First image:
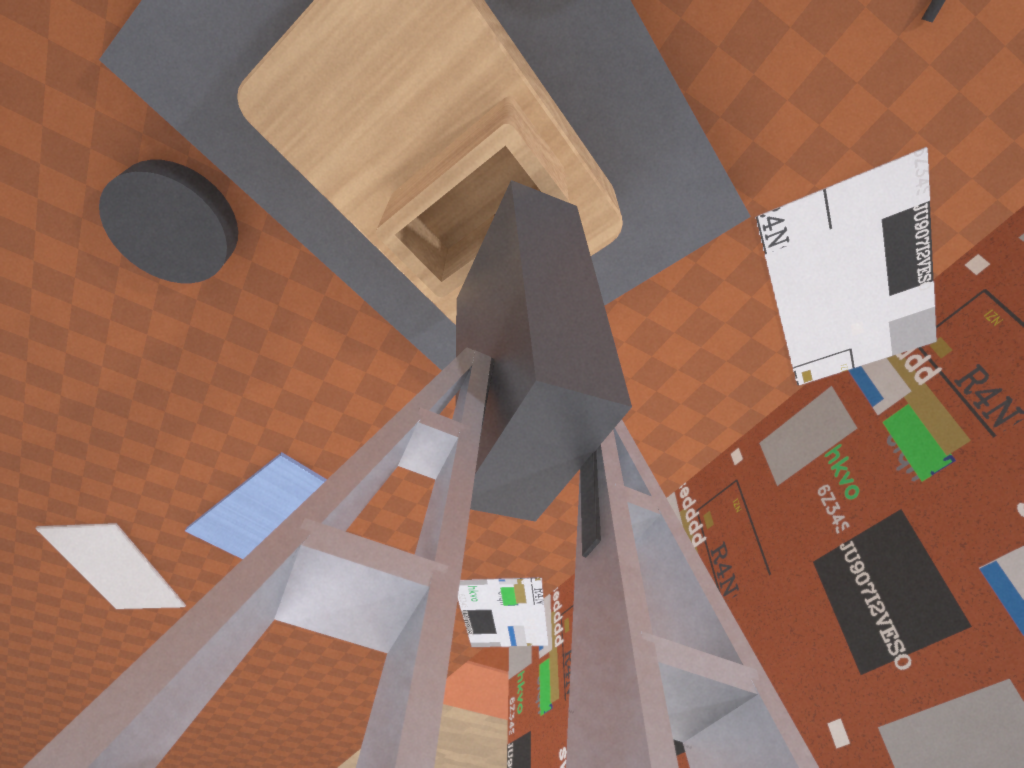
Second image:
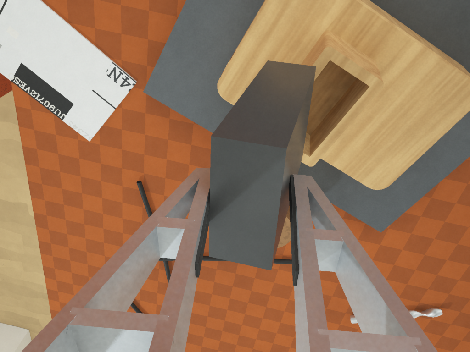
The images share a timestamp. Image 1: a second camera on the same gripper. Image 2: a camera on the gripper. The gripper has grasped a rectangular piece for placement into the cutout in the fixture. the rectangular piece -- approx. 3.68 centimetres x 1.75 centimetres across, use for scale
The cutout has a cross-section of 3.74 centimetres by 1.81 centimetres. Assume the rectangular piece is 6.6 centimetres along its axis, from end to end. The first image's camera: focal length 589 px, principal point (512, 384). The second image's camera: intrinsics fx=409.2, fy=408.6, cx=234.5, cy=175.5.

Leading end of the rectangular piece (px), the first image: (513, 255)
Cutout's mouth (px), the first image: (470, 219)
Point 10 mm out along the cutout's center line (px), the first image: (467, 237)
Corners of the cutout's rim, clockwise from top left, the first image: (394, 234), (505, 145), (550, 203), (441, 282)
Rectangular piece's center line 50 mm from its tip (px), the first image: (528, 396)
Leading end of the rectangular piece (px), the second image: (285, 111)
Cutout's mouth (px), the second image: (319, 112)
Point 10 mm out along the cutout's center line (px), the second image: (319, 123)
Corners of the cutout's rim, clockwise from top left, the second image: (329, 60), (369, 86), (309, 156), (273, 134)
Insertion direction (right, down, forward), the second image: [0.16, -0.55, 0.82]
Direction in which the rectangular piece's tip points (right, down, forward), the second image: [0.26, -0.50, 0.83]
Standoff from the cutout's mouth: 0.0063 m
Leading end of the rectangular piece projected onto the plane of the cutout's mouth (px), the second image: (286, 104)
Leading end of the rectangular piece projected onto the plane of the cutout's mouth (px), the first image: (513, 243)
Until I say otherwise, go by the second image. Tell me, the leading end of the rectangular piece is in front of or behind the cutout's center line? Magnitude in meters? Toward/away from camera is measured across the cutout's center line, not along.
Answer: In front, 0.0026 m
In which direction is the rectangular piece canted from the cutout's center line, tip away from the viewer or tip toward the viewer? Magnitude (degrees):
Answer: Away, 3.2°
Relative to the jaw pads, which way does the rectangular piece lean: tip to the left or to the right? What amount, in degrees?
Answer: Right, 10.9°
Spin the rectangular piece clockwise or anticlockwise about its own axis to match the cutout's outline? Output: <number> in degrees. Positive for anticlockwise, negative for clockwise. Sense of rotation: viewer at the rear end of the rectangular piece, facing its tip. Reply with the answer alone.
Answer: -28.0
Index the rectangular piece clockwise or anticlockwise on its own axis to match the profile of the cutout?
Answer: Clockwise
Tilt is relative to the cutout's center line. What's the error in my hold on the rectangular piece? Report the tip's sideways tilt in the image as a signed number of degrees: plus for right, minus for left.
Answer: 5.8°
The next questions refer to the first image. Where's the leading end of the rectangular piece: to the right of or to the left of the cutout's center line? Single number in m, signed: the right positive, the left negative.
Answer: 0.0117
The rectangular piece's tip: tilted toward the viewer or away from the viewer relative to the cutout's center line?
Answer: Toward
